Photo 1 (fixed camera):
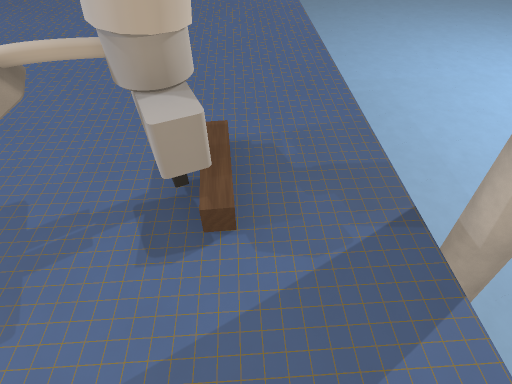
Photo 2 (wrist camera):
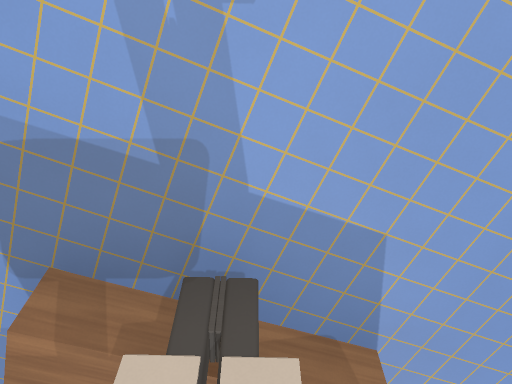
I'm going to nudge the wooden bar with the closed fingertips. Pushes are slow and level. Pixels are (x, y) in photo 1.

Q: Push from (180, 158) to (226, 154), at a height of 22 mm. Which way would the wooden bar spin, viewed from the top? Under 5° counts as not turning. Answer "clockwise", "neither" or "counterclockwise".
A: clockwise
